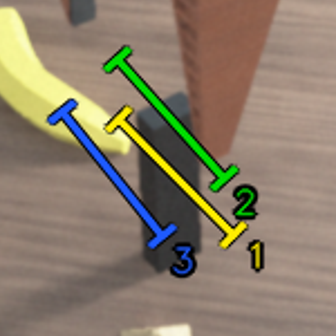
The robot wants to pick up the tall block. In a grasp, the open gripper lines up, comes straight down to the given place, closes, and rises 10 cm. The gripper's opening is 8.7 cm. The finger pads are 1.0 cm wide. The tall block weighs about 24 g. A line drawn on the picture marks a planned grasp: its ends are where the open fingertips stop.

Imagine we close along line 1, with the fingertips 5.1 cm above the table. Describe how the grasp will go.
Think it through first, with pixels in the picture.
Open fingertips: (118, 119) and (233, 235)
Way in: clear.
The fingers overlap it by 3.6 cm from their tips.
Width at the pads: 1.3 cm
Once gripped, the pads press on it head-on.
Weight: about 24 g
Center of mass: (170, 186), 0.1 cm horizontally from the middle of where it's gripped
The pads can hold that.
Answer: It's held firmly, and lifts cleanly.
